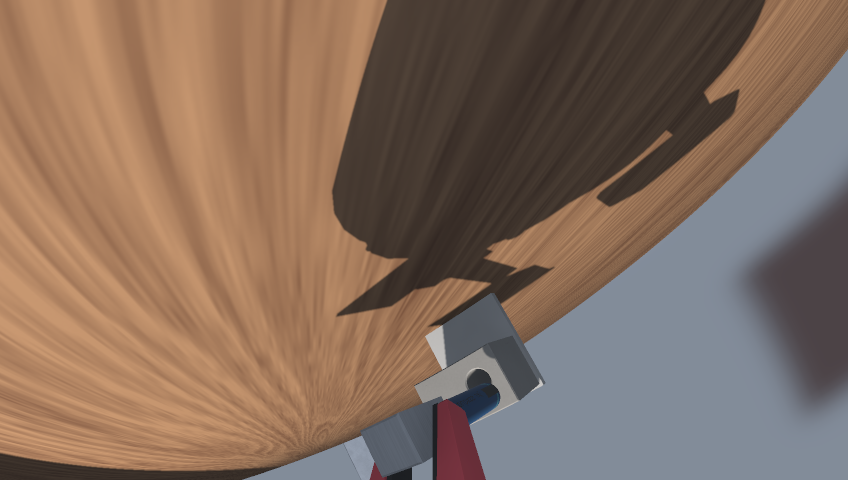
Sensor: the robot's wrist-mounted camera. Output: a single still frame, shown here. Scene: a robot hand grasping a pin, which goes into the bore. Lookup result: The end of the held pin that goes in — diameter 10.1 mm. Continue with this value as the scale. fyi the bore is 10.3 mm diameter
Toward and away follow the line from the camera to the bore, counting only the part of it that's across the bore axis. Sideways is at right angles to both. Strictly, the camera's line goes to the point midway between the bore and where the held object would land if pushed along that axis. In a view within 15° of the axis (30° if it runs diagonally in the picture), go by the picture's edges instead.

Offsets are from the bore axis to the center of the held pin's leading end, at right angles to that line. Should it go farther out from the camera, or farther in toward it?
Farther out from the camera, 5.1 mm.
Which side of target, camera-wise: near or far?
Near.
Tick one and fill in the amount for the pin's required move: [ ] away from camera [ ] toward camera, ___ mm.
Away from camera, 5.1 mm
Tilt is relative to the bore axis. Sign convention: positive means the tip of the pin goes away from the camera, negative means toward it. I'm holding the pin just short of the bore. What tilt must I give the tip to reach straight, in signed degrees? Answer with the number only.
-2
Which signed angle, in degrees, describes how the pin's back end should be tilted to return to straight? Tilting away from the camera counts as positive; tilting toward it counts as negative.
+2°
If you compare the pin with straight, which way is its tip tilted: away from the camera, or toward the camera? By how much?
Away from the camera, 2 degrees
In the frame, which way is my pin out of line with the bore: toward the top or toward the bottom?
bottom
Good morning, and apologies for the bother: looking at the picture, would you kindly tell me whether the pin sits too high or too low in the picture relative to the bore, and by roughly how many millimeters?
Too low, by 6.3 mm
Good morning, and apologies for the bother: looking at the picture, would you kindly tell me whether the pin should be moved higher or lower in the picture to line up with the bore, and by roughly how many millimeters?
Higher, by 6.3 mm
